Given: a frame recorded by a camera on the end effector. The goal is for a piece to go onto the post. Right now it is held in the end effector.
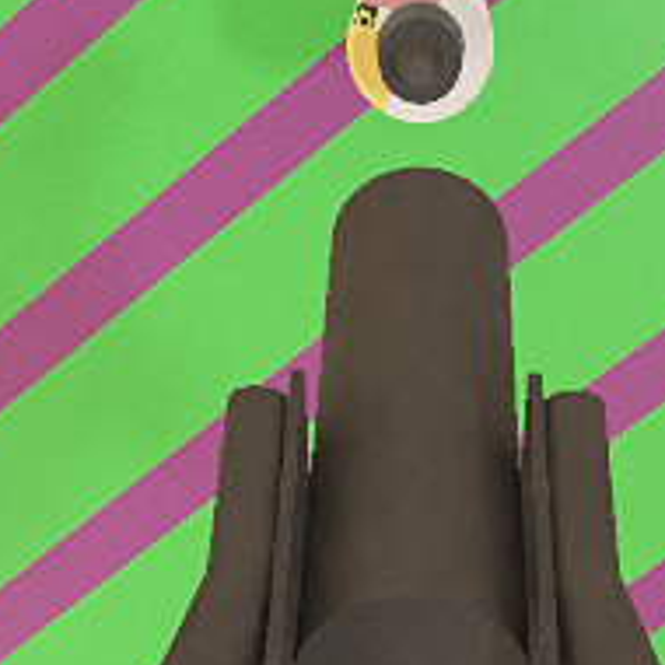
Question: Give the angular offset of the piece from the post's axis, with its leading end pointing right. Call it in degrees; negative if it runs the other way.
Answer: 0
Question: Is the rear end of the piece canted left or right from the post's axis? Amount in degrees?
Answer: 0 degrees
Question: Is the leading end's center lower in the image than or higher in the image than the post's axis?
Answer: lower
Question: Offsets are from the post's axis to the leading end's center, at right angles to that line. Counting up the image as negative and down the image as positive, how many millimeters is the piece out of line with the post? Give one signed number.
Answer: +4 mm
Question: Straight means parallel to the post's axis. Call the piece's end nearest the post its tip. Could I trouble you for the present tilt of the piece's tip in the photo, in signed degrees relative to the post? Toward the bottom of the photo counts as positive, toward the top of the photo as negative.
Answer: -17°
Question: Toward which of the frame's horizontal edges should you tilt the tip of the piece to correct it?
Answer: Toward the bottom edge
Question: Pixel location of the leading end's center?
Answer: [419, 245]
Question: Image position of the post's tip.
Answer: [420, 71]
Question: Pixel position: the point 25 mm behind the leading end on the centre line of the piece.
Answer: [416, 418]
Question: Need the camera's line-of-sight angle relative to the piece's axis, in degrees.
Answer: 31
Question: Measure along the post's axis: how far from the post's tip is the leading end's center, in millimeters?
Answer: Unclear when looking along the axis: probably 60 to 83 mm. A look from the side would help.
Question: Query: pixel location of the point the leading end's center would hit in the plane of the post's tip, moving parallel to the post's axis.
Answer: [421, 109]
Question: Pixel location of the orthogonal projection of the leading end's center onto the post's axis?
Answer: [418, 194]
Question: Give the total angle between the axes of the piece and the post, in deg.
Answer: 17
